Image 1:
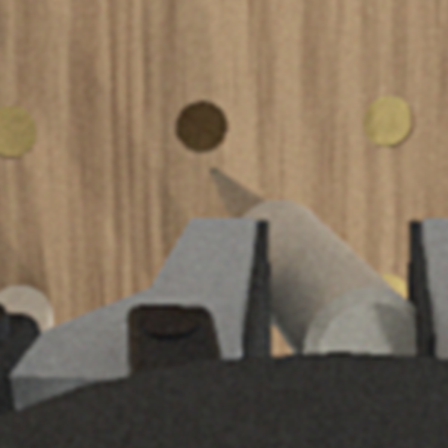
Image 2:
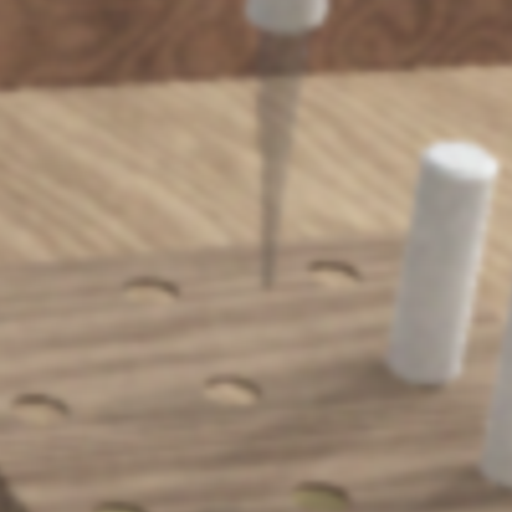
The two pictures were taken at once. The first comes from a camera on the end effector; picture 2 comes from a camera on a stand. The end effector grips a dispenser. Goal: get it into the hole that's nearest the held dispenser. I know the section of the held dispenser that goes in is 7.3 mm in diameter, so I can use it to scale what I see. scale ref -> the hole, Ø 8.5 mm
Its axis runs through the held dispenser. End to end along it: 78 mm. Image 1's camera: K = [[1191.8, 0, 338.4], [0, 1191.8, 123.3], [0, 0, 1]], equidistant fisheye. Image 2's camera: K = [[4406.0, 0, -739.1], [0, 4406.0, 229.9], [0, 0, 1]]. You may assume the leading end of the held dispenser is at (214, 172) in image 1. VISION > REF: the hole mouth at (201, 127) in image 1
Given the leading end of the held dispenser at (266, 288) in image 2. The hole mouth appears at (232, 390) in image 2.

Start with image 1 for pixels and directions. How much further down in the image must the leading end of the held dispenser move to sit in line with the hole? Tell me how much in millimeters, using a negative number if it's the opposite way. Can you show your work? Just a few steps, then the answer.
Tip at (214, 172), hole at (201, 127)
Gap along the axis ≈ 16.6 mm
Pushed straight in, it lands at (205, 147)
Its miss has a component of 20.0 px down in the image
Scale that way ≈ 6.17 px/mm
Offset = 20.0 / 6.17 = 3.2 mm
=> -3.2
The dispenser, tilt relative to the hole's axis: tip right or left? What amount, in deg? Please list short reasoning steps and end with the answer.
Tip at (214, 172)
50 mm back along its center line: (292, 263)
If it were straight, that would be at (255, 286)
The difference has a component of 37.6 px right
At about 9.43 px/mm, that's 37.6 / 9.43 = 4.0 mm
Its tail end leans asin(4.0 / 50) = 5° that way, so its tip points left
=> Left, 5 deg
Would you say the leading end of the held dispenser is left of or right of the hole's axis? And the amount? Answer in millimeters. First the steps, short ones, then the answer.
Tip at (214, 172), hole at (201, 127)
Gap along the axis ≈ 16.6 mm
Pushed straight in, it lands at (205, 147)
Its miss has a component of 3.1 px right
Scale that way ≈ 6.29 px/mm
Offset = 3.1 / 6.29 = 0.5 mm
=> Right, 0.5 mm
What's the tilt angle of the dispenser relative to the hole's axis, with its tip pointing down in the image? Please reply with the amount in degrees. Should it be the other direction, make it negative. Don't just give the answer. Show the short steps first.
Tip at (214, 172)
50 mm back along its center line: (292, 263)
If it were straight, that would be at (255, 286)
The difference has a component of 19.7 px up in the image
At about 8.97 px/mm, that's 19.7 / 8.97 = 2.2 mm
Its tail end leans asin(2.2 / 50) = 3° that way, so its tip points down in the image
=> 3
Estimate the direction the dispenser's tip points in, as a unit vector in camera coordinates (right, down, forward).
[-0.26, -0.15, 0.95]
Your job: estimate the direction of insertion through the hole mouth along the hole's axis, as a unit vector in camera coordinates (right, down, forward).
[-0.19, -0.20, 0.96]
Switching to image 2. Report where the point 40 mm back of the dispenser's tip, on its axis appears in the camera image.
(283, 33)
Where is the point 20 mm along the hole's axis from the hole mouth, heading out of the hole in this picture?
(250, 271)
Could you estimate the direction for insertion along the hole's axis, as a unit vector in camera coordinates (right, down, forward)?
[-0.03, 0.88, 0.48]
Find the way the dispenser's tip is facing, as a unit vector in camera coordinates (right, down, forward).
[0.03, 0.91, 0.42]
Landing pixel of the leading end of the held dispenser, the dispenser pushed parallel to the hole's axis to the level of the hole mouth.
(251, 386)
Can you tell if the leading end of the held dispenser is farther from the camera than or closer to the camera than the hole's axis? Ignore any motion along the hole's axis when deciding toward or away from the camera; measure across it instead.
Farther
